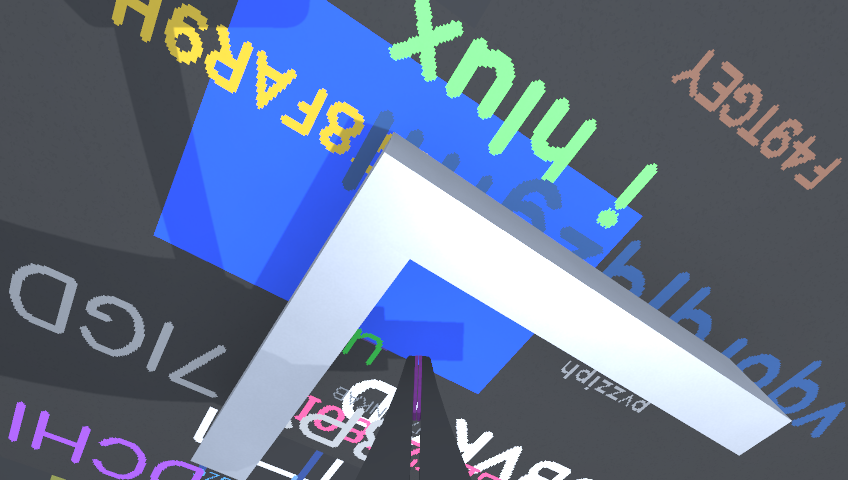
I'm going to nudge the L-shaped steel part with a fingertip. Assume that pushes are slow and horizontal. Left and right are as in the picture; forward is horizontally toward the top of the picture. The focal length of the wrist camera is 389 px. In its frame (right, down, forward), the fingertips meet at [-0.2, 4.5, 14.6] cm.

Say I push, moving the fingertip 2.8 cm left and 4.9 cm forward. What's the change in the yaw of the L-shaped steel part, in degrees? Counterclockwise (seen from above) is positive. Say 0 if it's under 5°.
-11
